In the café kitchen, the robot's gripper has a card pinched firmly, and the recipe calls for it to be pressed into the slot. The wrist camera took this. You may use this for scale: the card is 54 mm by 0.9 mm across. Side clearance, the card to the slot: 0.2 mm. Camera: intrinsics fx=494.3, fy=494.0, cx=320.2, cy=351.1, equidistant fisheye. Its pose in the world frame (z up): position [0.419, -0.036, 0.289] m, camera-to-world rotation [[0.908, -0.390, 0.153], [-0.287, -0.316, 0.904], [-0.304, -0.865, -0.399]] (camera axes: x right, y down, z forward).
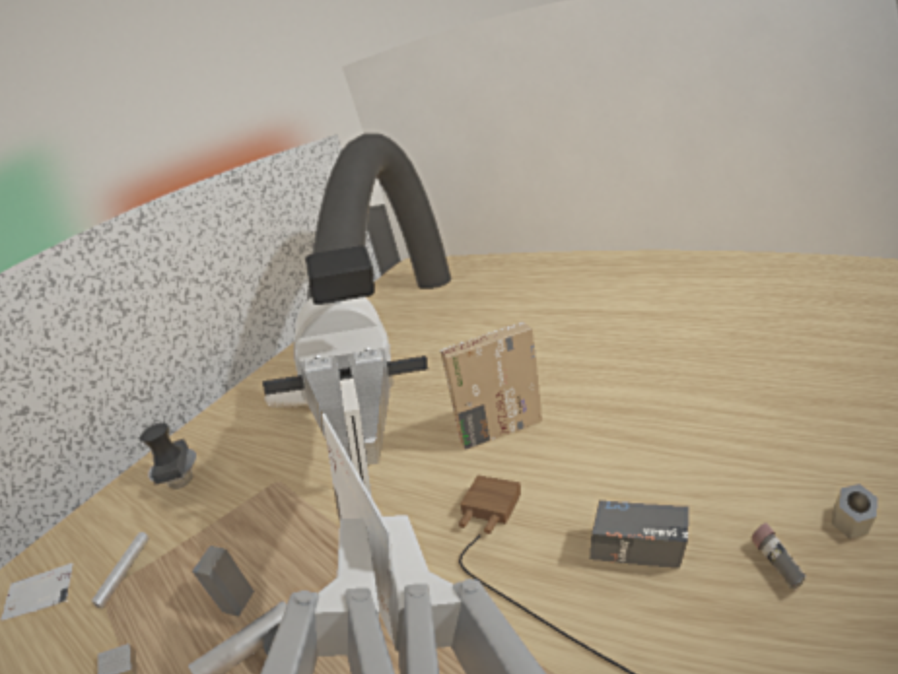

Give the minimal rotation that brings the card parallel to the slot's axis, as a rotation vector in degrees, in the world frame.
[-1, -1, -11]
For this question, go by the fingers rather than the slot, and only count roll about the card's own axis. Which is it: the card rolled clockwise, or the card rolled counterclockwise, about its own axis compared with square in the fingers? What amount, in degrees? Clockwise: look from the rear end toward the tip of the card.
Counterclockwise, 6°
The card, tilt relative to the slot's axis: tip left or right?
Left
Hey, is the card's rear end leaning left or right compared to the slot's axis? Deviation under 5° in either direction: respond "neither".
Right
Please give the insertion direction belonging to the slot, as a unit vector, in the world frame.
[0.26, 0.96, -0.10]
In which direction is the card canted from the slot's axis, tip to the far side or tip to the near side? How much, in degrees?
Far side, 2°
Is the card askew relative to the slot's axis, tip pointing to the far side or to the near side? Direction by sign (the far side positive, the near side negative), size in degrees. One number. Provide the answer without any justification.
2
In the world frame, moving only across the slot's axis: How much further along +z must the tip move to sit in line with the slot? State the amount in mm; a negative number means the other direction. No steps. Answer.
-6.0
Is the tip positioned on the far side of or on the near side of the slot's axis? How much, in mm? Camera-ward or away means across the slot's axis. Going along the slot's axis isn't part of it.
Near side, 3.6 mm
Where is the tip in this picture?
[331, 468]
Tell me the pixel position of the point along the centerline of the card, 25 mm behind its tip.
[345, 497]
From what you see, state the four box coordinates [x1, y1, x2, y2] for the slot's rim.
[351, 417, 368, 513]
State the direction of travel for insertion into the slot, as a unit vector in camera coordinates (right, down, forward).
[-0.01, -0.32, 0.95]
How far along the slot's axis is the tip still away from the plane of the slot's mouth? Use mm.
2.9 mm
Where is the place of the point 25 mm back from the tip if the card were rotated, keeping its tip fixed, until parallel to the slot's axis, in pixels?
[333, 500]
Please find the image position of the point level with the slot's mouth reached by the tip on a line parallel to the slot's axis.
[331, 464]
